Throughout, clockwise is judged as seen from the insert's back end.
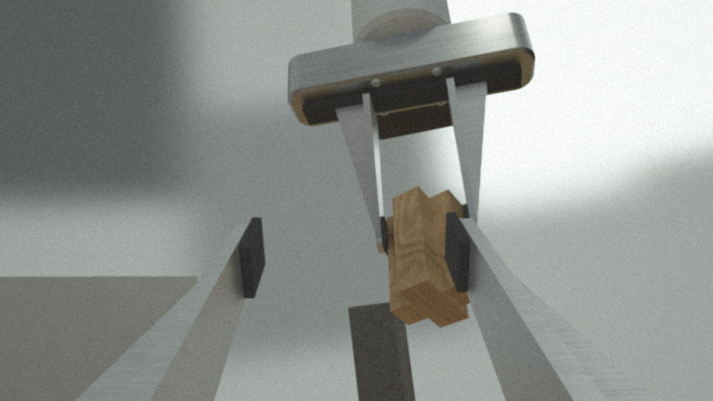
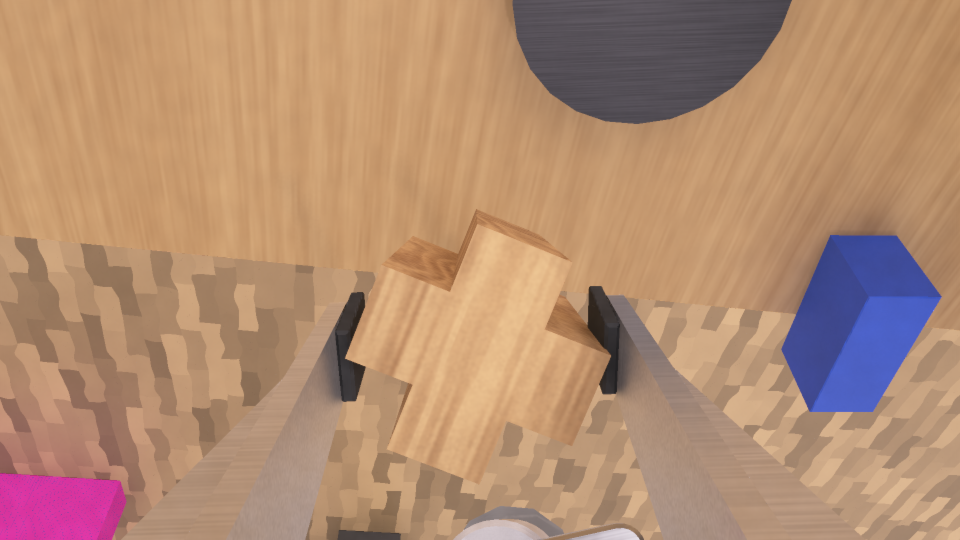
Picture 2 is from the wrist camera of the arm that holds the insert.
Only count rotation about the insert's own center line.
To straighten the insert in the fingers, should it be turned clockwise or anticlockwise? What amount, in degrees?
Anticlockwise, 23°
